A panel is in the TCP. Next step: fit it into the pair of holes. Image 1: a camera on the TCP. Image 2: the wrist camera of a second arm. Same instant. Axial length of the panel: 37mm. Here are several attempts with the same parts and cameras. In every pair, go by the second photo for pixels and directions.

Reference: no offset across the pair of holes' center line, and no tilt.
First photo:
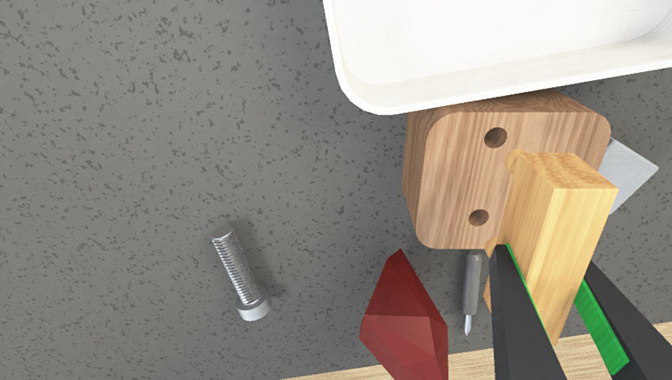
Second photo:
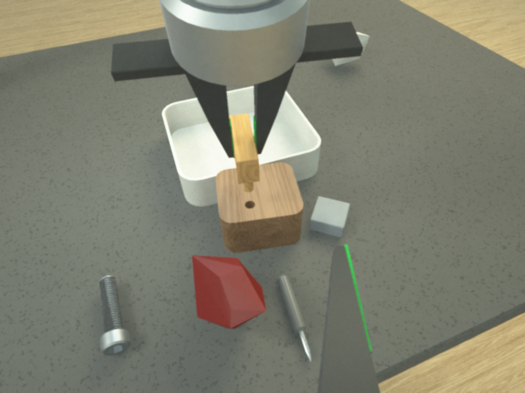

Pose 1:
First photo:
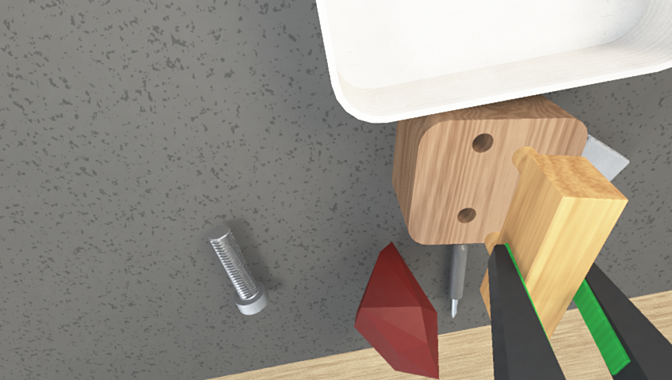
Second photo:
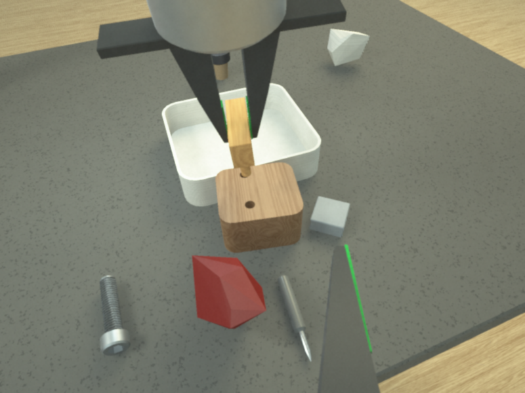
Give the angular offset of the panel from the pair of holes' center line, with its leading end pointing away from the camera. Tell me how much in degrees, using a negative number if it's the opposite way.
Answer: 2

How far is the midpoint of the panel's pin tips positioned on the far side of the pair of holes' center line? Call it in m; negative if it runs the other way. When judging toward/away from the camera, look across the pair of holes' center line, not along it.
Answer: 0.0084

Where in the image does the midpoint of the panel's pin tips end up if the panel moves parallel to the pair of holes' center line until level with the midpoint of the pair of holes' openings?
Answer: (246, 181)

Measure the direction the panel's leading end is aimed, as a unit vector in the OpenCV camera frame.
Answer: [0.10, 0.64, 0.76]

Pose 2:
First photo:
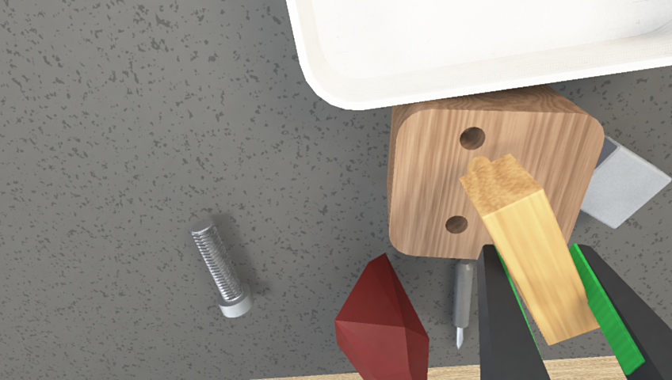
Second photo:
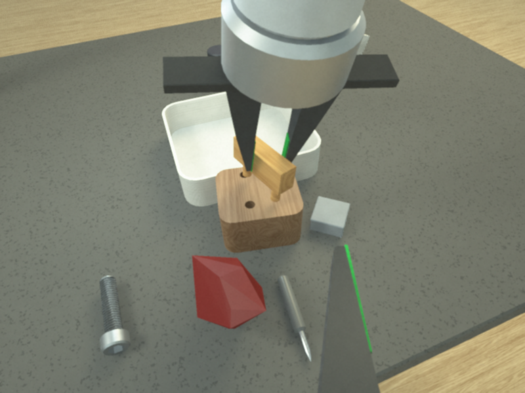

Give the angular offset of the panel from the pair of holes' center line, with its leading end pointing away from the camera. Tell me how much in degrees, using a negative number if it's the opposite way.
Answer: -1

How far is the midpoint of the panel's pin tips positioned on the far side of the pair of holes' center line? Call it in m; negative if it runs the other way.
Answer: -0.0033

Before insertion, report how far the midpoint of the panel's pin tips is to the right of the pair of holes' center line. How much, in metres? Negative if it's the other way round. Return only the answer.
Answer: 0.0110

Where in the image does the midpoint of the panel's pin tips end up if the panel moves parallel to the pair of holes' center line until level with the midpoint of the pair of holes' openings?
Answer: (260, 191)

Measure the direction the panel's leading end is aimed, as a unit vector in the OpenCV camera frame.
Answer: [-0.06, 0.68, 0.73]

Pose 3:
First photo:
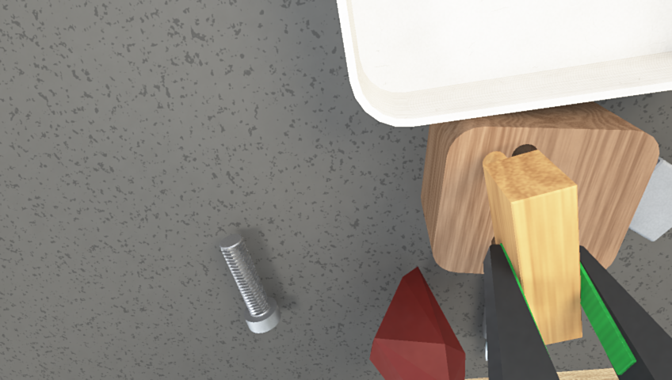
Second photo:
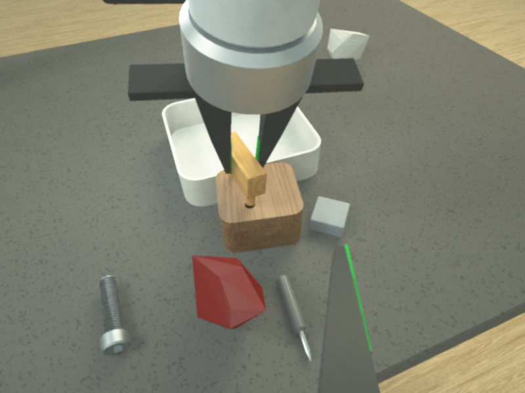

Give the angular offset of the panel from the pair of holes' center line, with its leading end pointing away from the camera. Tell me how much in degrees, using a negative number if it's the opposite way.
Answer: 0

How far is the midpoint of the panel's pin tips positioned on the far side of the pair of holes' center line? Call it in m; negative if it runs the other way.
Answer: -0.0005

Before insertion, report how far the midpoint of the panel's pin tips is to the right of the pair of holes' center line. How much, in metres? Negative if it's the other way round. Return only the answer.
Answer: -0.0049

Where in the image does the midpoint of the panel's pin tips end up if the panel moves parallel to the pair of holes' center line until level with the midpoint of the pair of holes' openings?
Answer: (241, 190)

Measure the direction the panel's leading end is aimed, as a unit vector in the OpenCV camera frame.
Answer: [-0.05, 0.68, 0.73]

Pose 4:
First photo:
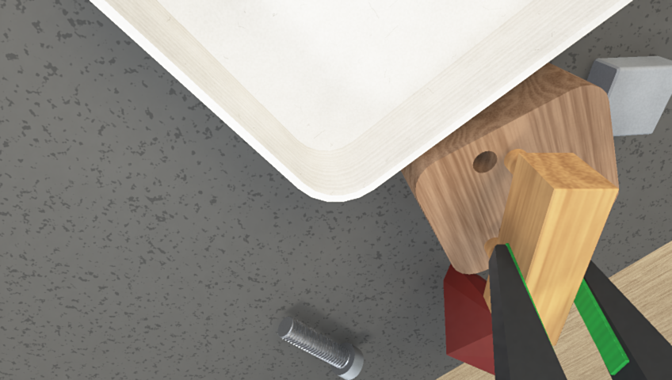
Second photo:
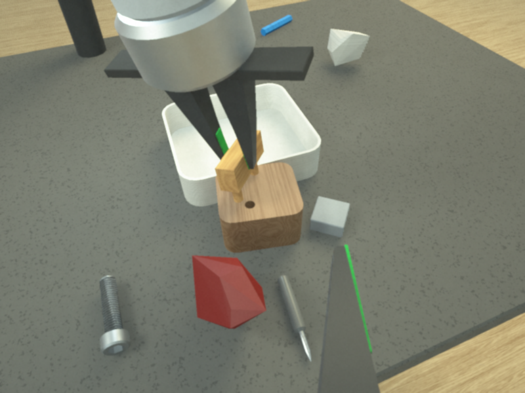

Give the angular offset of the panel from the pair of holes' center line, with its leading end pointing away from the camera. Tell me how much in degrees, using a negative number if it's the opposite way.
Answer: -7

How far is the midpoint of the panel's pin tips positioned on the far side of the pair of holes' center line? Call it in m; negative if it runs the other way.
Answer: -0.0002

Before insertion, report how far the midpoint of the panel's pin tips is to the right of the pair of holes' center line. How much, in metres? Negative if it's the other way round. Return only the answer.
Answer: 0.0002

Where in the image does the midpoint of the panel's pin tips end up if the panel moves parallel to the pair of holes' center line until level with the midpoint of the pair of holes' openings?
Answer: (247, 189)

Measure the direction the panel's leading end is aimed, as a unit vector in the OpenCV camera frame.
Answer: [0.14, 0.75, 0.65]
